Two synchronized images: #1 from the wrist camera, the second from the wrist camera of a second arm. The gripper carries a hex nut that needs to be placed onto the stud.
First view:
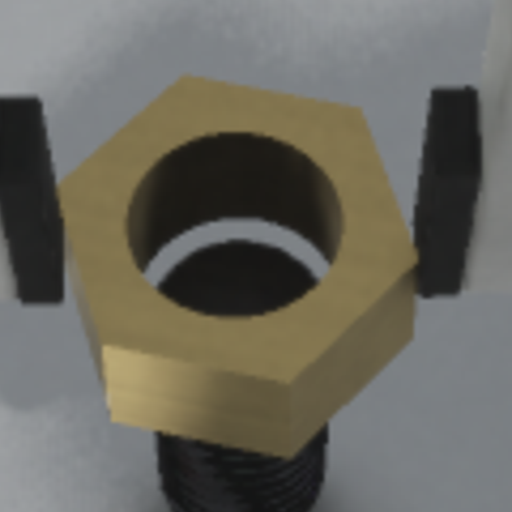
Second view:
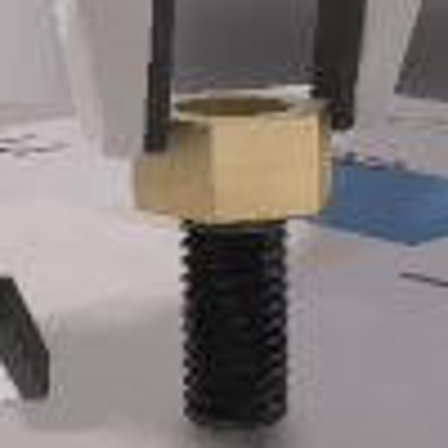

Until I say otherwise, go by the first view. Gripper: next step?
It's lined up and straight, so guide it straight on.

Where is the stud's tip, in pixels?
[239, 316]

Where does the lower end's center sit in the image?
[238, 306]

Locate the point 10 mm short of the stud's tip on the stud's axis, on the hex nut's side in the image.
[236, 218]

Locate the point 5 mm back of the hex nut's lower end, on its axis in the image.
[236, 258]

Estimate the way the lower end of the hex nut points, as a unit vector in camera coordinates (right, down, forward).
[0.02, 0.53, 0.85]

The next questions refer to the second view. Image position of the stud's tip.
[234, 215]

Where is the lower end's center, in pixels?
[235, 201]

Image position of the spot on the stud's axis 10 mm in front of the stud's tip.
[233, 103]

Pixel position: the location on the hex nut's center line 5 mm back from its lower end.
[234, 145]

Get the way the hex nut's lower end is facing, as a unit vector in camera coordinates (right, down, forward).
[0.00, 0.96, 0.29]

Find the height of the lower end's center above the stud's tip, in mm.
1.3 mm

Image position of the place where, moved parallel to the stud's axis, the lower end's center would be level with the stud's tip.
[235, 215]

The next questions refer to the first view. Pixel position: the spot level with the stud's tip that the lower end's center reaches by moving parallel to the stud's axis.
[238, 318]
